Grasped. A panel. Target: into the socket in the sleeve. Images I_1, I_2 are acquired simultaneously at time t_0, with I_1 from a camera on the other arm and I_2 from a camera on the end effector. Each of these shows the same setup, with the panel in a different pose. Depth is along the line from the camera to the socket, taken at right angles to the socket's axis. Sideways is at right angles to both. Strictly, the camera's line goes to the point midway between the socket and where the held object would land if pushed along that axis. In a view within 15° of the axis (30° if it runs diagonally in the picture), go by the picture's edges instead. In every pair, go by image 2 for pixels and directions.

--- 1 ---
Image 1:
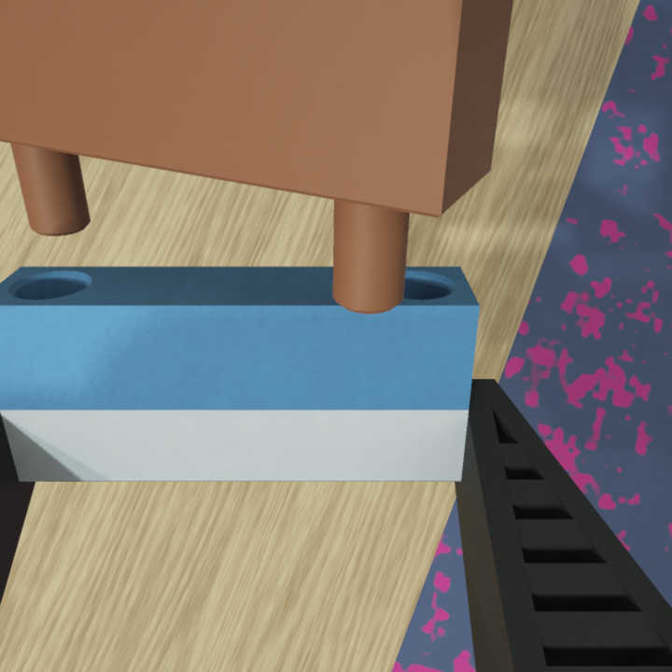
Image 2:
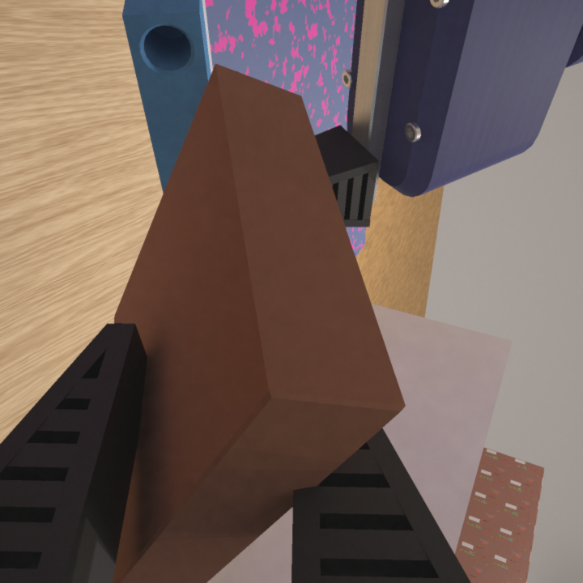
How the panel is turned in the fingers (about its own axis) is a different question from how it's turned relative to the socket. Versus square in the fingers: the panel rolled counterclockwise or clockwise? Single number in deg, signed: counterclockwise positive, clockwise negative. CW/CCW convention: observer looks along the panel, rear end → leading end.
-27

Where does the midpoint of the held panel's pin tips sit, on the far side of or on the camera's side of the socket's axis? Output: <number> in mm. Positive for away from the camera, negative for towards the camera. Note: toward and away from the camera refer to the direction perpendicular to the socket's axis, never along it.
4

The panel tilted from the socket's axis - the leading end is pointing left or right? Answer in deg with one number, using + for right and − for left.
-3

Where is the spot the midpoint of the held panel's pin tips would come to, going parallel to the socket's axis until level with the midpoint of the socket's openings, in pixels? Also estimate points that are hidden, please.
(190, 170)

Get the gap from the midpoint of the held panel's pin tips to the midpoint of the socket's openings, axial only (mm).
3 mm

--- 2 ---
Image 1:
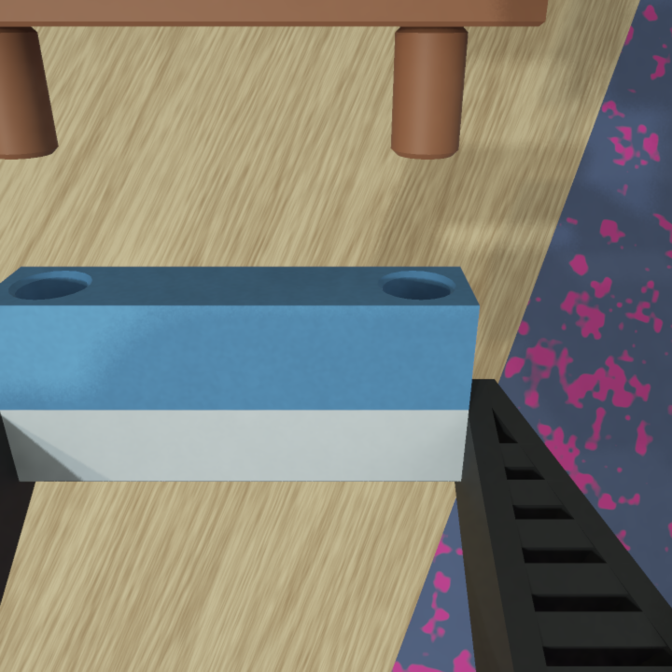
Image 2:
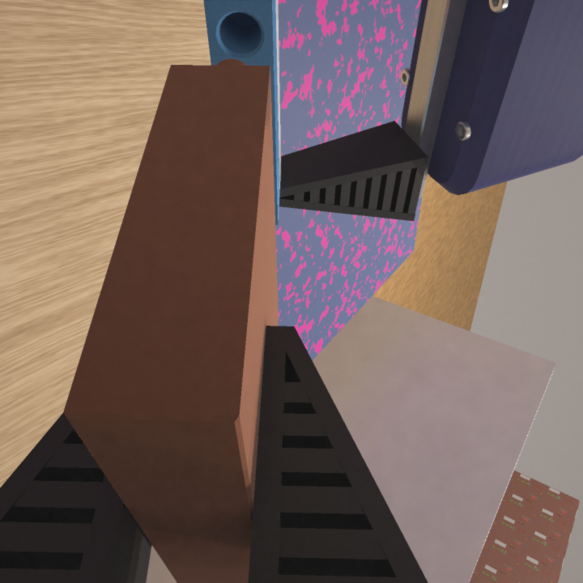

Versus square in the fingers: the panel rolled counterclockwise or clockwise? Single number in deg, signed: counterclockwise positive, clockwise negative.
0

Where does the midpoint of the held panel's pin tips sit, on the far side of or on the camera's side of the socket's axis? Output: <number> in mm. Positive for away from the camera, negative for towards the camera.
0

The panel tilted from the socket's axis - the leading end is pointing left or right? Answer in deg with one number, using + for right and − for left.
0

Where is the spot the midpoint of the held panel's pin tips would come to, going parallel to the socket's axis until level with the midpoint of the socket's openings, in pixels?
(247, 132)

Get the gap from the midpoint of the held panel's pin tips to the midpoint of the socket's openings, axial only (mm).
15 mm

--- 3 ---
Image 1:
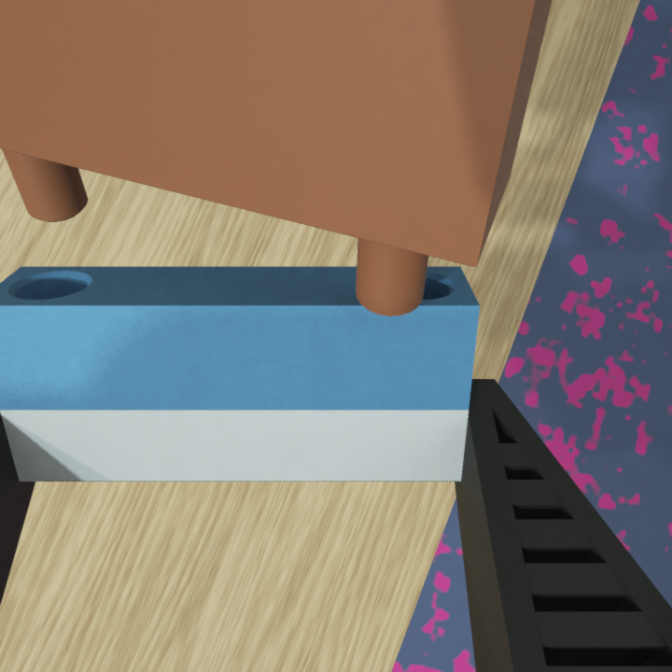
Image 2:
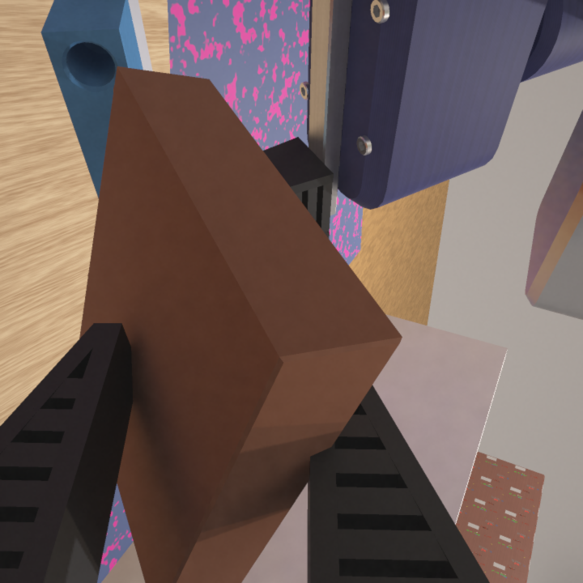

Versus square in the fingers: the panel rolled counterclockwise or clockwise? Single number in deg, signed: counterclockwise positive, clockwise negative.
-21

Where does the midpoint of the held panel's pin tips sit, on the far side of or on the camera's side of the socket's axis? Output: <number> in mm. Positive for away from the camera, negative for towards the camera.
2

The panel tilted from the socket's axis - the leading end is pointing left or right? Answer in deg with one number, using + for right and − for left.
-19

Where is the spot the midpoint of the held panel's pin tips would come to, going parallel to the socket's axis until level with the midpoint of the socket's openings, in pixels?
(119, 178)

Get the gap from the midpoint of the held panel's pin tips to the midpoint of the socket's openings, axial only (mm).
4 mm
